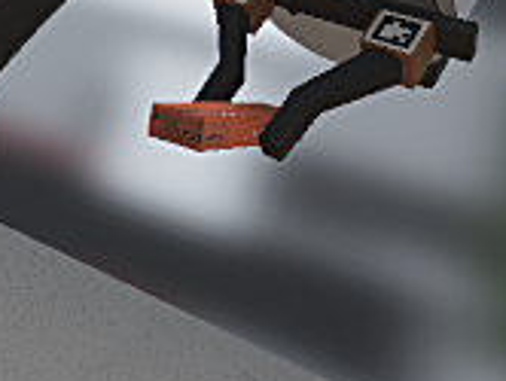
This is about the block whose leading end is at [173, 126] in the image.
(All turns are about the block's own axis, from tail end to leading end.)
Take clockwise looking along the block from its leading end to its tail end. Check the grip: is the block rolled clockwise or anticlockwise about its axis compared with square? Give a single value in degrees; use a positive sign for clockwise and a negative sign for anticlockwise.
-9
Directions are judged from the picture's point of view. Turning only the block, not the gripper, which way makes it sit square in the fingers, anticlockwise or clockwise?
Clockwise
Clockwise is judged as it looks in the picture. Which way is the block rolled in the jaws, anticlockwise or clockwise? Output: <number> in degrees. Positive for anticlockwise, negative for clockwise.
9
